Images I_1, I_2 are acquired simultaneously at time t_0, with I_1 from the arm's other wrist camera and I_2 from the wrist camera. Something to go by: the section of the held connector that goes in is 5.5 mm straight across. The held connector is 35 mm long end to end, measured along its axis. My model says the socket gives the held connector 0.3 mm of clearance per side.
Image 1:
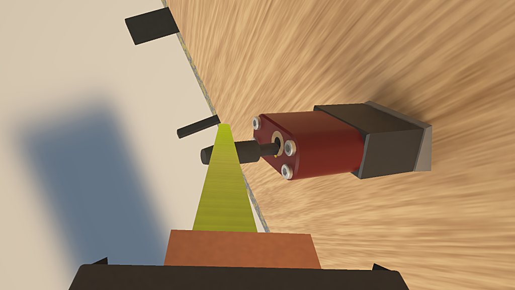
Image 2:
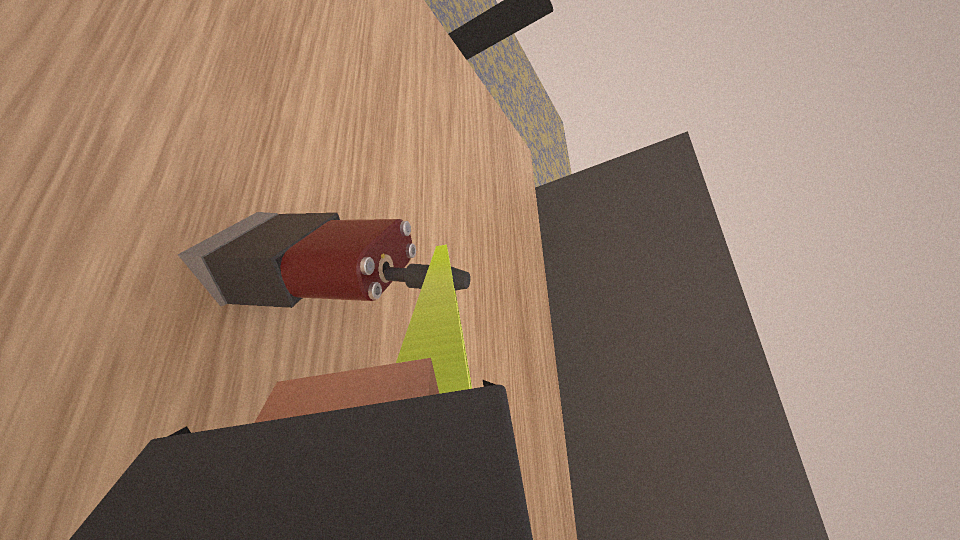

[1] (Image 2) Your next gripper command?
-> Tilt the held connector's back end 3° up in the image and 3° away from the camera, pivoting on its tip. Move the held connector 2.0 mm up in the image and 4.2 mm away from the camera. Then push it straight in.
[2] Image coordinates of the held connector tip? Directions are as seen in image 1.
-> (276, 148)
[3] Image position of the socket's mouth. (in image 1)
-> (277, 143)
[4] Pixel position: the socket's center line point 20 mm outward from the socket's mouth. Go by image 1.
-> (236, 147)
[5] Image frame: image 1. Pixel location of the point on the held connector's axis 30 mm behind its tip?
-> (214, 155)
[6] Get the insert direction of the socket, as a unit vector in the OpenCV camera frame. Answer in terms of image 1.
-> [0.90, -0.08, 0.43]
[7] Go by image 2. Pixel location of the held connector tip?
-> (386, 273)
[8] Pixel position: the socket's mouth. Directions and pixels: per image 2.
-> (386, 268)
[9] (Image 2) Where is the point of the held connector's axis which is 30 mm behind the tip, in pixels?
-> (455, 279)
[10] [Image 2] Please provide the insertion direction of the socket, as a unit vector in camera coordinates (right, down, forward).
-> [-0.95, -0.02, 0.30]
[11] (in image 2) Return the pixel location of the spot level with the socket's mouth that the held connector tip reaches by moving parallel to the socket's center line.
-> (380, 273)
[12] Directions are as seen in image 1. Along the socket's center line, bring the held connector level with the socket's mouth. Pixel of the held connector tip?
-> (282, 148)
